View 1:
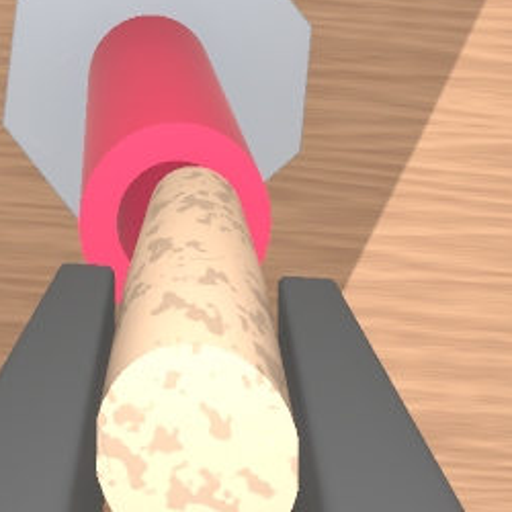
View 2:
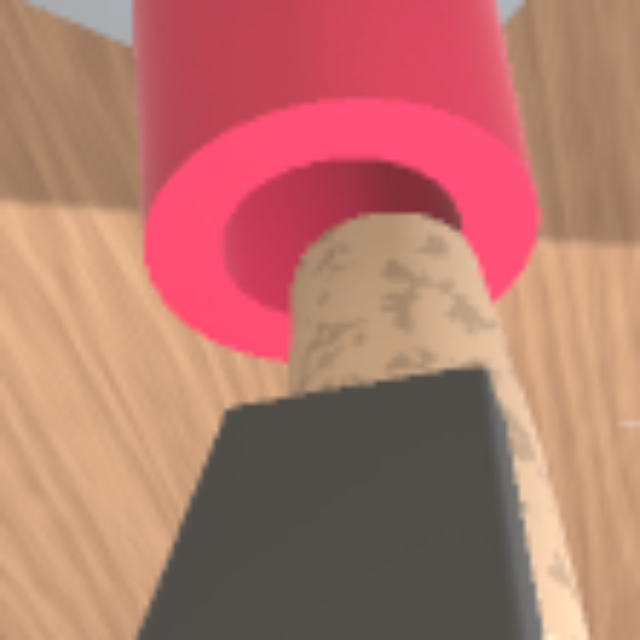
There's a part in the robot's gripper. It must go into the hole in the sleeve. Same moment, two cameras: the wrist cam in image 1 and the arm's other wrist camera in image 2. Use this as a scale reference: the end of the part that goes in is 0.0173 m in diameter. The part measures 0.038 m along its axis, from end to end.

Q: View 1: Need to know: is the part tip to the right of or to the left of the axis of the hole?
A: right

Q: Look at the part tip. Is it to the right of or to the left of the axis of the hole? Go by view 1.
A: right

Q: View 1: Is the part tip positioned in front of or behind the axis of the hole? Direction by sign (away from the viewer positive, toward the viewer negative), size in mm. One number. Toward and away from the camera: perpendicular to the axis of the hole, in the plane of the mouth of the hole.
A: -1.7

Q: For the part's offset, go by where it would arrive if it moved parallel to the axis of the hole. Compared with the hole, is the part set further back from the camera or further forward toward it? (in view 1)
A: Further forward

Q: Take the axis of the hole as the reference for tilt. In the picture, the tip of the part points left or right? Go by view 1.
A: right

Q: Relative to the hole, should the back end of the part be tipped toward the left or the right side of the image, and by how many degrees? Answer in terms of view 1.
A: Toward the right side, 7 degrees

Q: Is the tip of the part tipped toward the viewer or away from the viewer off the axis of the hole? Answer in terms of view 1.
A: away

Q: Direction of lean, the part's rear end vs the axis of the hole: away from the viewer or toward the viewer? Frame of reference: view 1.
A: toward

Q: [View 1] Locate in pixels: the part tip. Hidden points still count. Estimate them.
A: (195, 215)

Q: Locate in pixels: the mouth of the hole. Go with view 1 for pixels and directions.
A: (175, 221)

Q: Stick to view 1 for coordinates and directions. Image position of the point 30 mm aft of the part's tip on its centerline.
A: (195, 380)

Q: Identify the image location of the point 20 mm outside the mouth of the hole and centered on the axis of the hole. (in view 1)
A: (193, 320)

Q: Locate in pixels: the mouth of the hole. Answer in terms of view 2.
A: (342, 243)

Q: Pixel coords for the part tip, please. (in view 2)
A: (386, 284)

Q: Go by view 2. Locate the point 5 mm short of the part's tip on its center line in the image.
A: (393, 332)

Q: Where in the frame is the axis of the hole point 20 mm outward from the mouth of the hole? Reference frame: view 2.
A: (371, 468)

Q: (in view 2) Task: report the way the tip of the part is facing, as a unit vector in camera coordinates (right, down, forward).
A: [-0.09, -0.74, 0.66]

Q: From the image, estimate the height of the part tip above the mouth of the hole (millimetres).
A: 2.7 mm

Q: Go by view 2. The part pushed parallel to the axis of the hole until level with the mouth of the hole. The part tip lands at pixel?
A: (382, 256)

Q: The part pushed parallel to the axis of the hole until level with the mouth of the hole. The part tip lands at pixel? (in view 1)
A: (192, 204)

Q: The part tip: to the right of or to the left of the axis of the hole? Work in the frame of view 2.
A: right

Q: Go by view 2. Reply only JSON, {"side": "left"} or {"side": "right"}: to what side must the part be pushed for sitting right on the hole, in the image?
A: {"side": "left"}
